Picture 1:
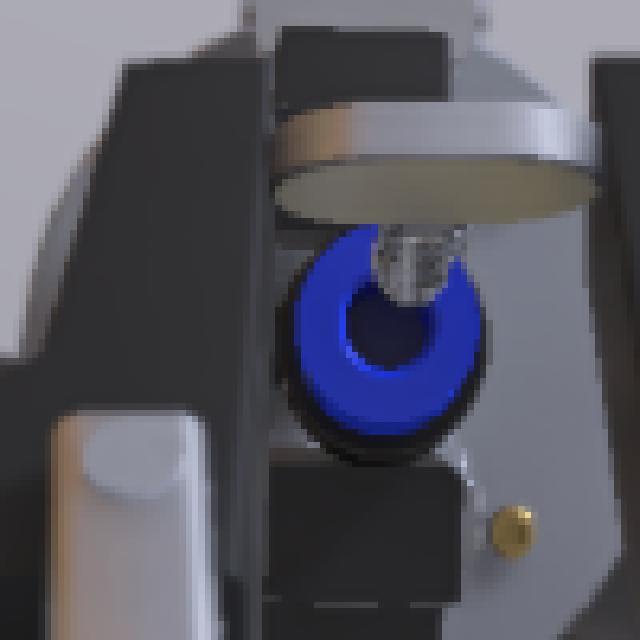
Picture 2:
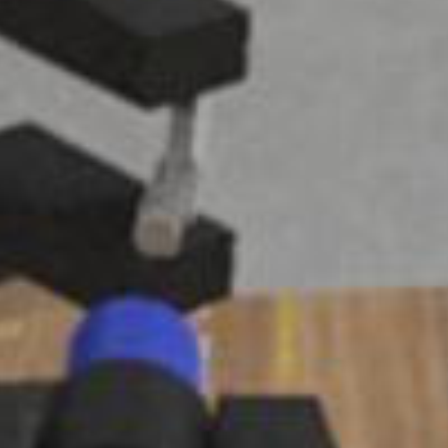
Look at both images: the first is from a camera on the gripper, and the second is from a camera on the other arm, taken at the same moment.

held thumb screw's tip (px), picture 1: (410, 264)
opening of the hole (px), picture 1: (388, 321)
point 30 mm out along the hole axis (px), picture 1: (403, 267)
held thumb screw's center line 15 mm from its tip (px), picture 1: (427, 196)
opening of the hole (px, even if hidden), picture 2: (134, 359)
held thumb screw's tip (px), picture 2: (156, 236)
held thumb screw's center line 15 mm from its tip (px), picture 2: (179, 168)
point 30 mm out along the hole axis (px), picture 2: (149, 203)
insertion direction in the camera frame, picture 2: [-0.08, 0.27, -0.96]
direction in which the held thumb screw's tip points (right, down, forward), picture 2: [-0.20, 0.29, -0.93]
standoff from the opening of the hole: 22 mm
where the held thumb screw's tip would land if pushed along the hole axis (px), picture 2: (146, 353)
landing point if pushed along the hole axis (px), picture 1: (398, 304)

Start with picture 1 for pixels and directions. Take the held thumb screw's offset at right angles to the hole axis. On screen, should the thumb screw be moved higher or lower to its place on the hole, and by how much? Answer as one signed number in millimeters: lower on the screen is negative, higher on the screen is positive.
-1 mm

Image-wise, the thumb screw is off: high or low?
High

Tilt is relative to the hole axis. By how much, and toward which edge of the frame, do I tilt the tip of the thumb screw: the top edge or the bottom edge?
7° toward the top edge

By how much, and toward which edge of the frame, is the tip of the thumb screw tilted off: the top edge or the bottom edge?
7° toward the bottom edge

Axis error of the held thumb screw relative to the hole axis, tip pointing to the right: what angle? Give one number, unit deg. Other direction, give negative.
-2

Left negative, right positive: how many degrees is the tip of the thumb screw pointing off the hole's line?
-2°

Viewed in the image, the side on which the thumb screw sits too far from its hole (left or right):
Right

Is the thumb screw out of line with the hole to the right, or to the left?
right

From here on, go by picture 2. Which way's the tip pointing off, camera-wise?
Away from the camera.

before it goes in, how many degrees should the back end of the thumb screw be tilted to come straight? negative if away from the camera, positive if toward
-2°
